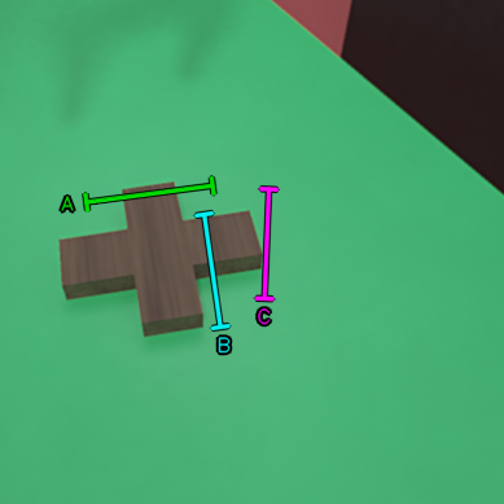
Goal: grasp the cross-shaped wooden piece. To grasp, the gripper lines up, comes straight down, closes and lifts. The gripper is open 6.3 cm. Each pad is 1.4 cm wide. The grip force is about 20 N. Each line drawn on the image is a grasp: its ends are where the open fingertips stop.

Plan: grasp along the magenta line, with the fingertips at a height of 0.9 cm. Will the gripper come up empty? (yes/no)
yes
